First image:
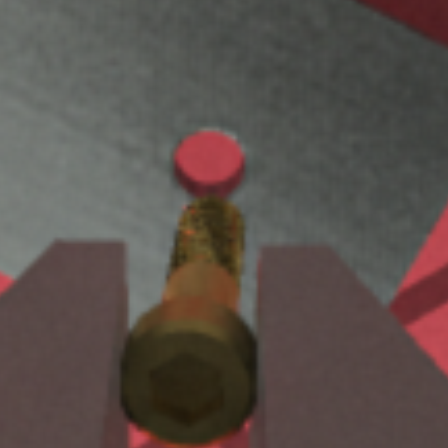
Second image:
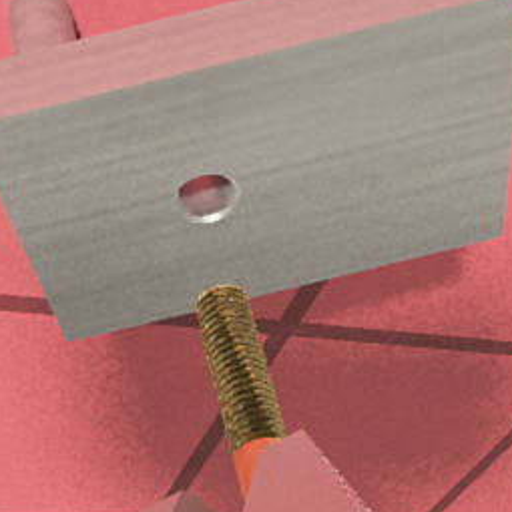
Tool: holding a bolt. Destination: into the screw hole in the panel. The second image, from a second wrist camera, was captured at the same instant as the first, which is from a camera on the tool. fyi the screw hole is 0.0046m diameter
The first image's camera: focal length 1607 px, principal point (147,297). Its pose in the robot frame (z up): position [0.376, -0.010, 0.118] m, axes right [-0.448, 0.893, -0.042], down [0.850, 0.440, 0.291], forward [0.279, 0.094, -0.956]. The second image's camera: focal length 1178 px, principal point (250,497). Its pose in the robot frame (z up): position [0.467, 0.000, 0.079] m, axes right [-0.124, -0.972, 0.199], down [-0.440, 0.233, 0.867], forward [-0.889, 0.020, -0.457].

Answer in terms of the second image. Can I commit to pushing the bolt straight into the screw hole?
Not yet. Swing the bolt's rear end 2 degrees farther from the camera, pivoting on its tip. Shift the bolt 0.8 mm right and 1.0 mm farther from the camera. Then guide it straight in.
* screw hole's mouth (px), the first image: (209,167)
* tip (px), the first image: (212,226)
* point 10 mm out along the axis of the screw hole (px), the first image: (208,203)
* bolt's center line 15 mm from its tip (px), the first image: (199,307)
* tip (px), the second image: (220,301)
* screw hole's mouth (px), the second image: (207,199)
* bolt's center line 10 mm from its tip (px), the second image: (250,413)
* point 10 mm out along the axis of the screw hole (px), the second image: (231,301)
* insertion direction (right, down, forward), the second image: [-0.20, -0.87, 0.46]
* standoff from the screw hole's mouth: 10.6 mm
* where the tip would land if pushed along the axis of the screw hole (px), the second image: (195,192)
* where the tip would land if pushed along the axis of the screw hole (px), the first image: (212,186)

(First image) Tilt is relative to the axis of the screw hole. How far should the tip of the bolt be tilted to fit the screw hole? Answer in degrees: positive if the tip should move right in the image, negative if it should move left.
-2°
